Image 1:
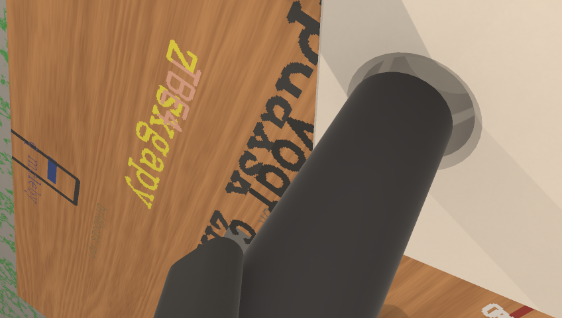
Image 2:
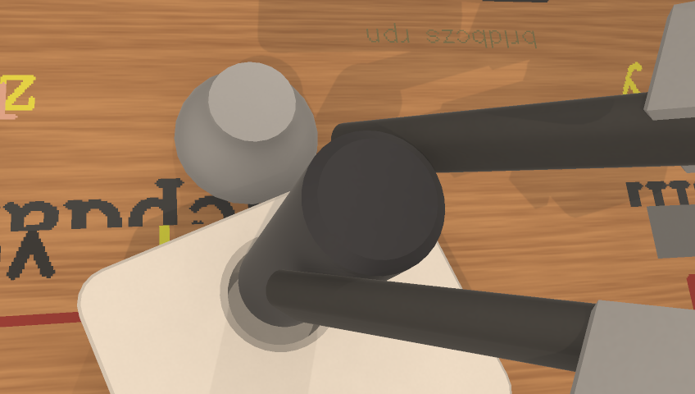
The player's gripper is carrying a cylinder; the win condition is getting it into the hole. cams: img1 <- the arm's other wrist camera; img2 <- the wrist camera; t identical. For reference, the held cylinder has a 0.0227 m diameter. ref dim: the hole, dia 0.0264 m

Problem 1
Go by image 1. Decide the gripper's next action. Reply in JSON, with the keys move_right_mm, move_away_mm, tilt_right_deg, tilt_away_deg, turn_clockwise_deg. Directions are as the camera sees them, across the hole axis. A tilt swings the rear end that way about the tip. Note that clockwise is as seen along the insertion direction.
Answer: {"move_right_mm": 1.8, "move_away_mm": 0.5, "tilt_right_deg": -3, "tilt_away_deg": 4, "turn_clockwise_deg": 0}
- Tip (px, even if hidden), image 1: (401, 114)
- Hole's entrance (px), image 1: (410, 115)
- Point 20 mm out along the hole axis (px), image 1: (375, 171)
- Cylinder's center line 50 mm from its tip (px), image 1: (310, 283)
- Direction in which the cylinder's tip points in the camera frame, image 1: [0.42, -0.58, 0.70]
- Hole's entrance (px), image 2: (280, 290)
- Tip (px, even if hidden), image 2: (282, 281)
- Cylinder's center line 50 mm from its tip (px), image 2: (330, 240)
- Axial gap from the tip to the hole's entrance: 2 mm
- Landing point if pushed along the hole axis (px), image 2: (281, 283)
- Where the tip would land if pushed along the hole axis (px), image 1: (404, 109)
